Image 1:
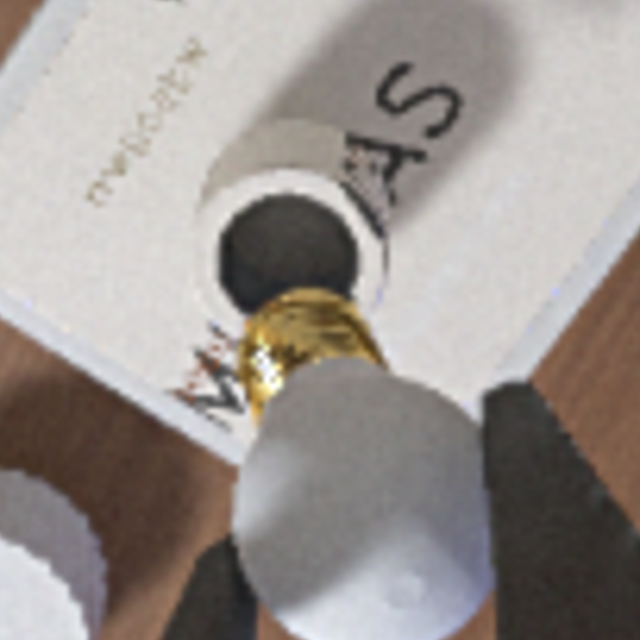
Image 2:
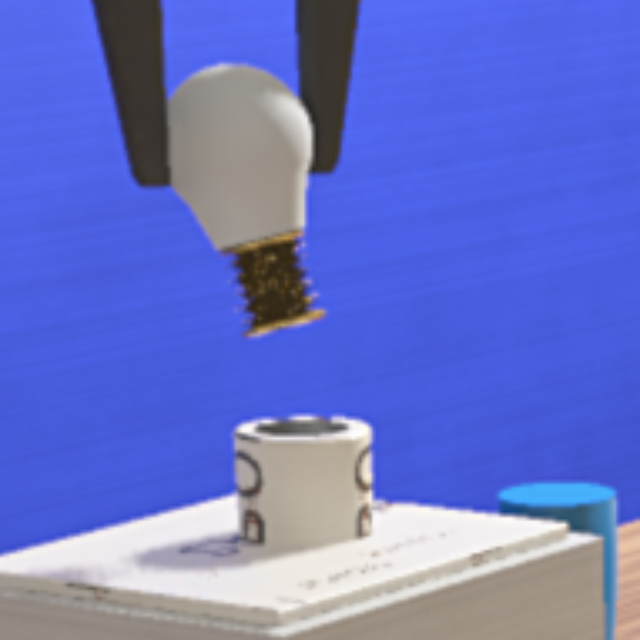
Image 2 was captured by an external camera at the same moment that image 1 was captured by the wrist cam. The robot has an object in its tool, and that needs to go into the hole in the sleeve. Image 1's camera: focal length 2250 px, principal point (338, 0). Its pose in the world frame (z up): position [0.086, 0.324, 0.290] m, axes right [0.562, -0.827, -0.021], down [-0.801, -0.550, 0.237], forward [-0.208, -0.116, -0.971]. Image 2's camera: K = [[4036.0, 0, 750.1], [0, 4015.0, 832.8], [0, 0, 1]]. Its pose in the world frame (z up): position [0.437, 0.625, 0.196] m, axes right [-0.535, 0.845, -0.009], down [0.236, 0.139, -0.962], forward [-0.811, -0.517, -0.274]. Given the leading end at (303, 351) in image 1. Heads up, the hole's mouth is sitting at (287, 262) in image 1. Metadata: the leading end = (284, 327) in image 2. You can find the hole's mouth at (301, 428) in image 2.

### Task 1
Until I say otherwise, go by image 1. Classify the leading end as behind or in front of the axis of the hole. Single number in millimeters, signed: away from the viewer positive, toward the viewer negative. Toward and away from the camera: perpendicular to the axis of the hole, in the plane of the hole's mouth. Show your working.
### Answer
Image 1: leading end at (303, 351), hole at (287, 262)
Image 2: leading end at (284, 327), hole at (301, 428)
Let g be the gap along the axis, d the offset away from image 1's camera, and s the offset to the right in image 1
s ≈ 2.2 mm
In image 1 it looks 7.2 mm out along the axis: 0.35 g + 0.94 d - 0.01 s = 7.2
In image 2 it looks 13.4 mm out along the axis: 0.98 g + 0.17 d + 0.03 s = 13.4
Solving: g = 13.1 mm, d = 2.8 mm
Final answer: 2.8
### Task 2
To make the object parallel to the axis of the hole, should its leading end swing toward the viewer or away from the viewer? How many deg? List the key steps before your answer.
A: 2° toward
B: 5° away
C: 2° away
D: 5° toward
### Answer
Leading end at (303, 351)
30 mm back along its center line: (388, 552)
If it were straight, that would be at (288, 517)
The difference has a component of 30.6 px away from the viewer
At about 12.98 px/mm, that's 30.6 / 12.98 = 2.4 mm
Its tail end leans asin(2.4 / 30) = 5° that way, so its leading end points toward the viewer
Final answer: B
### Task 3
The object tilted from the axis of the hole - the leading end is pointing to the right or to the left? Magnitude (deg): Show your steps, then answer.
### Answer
Leading end at (303, 351)
30 mm back along its center line: (388, 552)
If it were straight, that would be at (288, 517)
The difference has a component of 103.7 px to the right
At about 14.18 px/mm, that's 103.7 / 14.18 = 7.3 mm
Its tail end leans asin(7.3 / 30) = 14° that way, so its leading end points to the left
Final answer: left, 14°
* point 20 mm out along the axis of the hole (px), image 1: (276, 349)
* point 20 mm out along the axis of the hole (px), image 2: (295, 277)
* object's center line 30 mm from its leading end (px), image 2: (223, 104)
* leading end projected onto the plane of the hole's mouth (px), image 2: (288, 424)
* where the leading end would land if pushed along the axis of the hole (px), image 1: (309, 294)
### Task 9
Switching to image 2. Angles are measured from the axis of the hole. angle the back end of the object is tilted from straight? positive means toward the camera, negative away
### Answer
-7°
